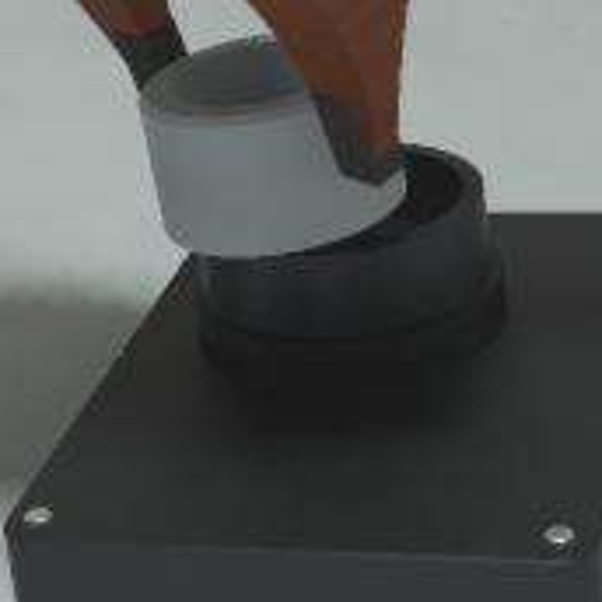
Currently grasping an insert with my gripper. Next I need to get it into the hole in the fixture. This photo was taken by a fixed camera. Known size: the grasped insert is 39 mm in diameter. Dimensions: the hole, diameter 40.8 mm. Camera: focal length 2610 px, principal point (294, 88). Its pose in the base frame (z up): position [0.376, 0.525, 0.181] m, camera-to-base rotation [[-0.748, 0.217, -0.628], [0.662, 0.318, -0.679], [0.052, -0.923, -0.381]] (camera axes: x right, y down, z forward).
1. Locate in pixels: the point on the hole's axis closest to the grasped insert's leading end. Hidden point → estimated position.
(337, 181)
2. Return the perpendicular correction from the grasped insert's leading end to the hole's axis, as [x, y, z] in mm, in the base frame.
[-11.2, -0.1, 1.0]
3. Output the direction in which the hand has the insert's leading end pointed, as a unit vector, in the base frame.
[-0.14, 0.18, -0.97]
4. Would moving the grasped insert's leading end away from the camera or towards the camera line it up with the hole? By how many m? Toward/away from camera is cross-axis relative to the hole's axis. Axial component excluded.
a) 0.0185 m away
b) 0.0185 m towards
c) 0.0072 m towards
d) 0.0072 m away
d
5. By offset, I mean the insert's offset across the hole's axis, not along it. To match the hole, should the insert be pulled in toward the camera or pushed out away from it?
Pushed out
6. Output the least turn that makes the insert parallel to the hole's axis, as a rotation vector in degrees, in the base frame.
[-3, -3, 0]
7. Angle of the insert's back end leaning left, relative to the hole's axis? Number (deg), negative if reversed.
4.1
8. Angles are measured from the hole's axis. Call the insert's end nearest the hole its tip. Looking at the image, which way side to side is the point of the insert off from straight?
Right
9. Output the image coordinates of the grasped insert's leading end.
(285, 204)
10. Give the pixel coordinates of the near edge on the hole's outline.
(345, 245)
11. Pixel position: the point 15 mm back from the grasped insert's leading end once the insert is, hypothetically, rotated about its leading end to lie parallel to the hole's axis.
(274, 116)
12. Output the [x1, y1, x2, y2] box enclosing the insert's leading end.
[165, 155, 405, 257]
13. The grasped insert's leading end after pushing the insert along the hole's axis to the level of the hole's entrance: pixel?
(286, 218)
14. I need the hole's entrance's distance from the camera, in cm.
42.1 cm
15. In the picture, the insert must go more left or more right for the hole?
More right
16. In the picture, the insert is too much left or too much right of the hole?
Too much left
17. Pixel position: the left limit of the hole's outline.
(213, 209)
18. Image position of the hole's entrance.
(338, 195)
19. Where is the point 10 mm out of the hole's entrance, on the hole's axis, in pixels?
(332, 138)
